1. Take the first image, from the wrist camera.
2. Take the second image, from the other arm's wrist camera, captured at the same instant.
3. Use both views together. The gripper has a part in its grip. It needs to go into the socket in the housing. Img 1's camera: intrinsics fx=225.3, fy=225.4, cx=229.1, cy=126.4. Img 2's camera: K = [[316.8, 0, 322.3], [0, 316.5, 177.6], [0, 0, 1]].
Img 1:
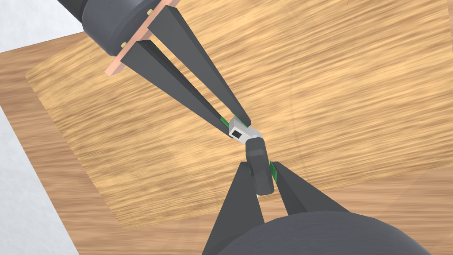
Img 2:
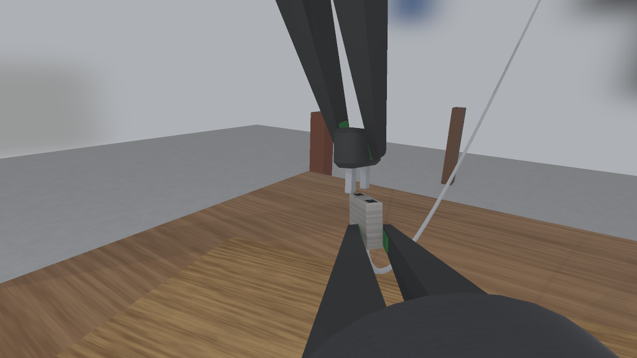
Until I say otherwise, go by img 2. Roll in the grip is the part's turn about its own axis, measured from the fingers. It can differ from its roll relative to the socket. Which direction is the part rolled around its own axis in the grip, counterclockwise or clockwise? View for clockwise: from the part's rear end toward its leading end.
counterclockwise

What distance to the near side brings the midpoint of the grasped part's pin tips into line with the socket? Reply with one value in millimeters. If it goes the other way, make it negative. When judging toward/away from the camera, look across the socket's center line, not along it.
11

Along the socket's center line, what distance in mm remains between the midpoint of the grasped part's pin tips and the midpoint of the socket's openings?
2 mm

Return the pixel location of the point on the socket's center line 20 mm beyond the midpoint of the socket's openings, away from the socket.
(364, 163)

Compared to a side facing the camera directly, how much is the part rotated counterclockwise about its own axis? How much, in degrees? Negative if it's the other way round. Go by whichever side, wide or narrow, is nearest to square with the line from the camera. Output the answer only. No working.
-23

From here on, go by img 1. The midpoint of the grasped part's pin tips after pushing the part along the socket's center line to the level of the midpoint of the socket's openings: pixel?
(257, 146)

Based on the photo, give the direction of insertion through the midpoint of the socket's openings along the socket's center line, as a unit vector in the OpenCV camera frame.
[0.02, -0.44, 0.90]

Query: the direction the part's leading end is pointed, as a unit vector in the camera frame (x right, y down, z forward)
[0.05, -0.47, 0.88]

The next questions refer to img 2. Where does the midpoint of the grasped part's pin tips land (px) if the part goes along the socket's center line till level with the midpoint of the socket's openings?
(357, 194)

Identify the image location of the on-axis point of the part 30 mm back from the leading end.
(359, 141)

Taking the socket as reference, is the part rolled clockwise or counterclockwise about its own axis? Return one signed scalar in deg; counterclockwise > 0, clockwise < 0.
-41

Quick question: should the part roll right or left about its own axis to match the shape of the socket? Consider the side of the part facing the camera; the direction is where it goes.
right

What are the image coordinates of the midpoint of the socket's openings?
(364, 197)

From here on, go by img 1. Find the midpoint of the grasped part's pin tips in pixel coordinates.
(257, 148)

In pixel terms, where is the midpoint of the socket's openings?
(246, 140)

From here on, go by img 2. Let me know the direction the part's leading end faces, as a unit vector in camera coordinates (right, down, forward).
[-0.02, 0.99, 0.11]

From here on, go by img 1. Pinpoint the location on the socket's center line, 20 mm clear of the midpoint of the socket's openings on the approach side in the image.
(248, 152)

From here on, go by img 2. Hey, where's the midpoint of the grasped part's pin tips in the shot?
(357, 190)

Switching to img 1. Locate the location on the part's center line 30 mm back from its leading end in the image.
(260, 169)
